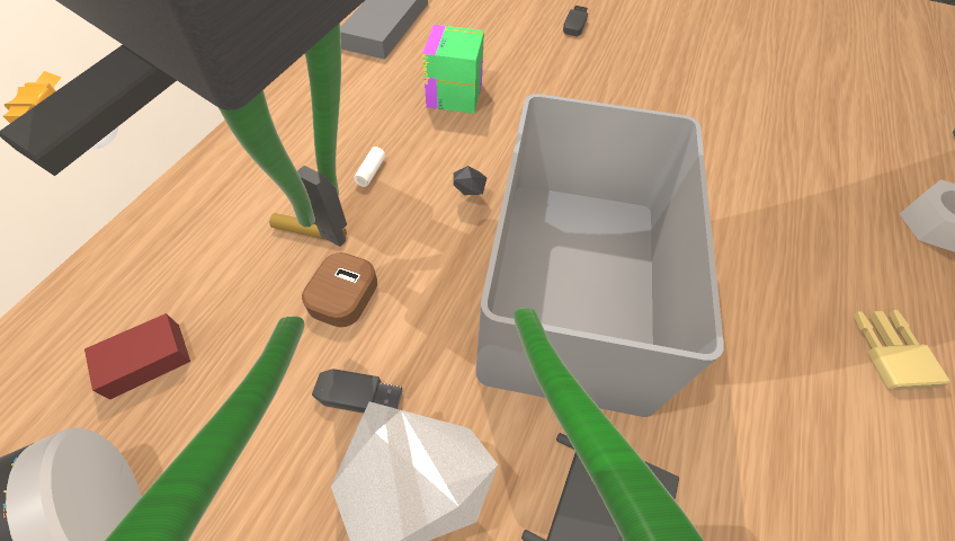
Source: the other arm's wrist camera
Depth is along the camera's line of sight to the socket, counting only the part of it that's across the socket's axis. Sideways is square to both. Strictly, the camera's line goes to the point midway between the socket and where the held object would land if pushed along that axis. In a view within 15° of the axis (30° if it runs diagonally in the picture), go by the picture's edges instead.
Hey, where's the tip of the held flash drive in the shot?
(333, 238)
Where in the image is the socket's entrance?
(347, 275)
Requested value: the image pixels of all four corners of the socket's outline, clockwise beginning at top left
(339, 268), (359, 275), (355, 282), (335, 275)
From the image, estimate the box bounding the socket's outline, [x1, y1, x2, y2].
[335, 268, 359, 282]
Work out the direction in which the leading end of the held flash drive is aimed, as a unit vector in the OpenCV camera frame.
[-0.03, 0.55, 0.83]
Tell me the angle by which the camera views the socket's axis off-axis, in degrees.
35
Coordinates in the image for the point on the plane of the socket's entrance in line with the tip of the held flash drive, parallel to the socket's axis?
(349, 283)
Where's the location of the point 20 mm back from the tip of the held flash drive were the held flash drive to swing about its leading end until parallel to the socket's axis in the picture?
(323, 211)
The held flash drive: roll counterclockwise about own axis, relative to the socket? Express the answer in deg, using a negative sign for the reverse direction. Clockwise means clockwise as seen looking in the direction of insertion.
-11
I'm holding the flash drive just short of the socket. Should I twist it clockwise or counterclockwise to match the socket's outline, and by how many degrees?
Counterclockwise, 11 degrees.
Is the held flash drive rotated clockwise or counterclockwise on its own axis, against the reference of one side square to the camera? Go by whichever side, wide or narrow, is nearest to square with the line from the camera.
Counterclockwise
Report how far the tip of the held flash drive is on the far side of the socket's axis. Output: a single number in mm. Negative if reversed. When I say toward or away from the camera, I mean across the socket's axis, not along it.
-6
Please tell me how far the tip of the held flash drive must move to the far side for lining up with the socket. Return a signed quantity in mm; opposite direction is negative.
6
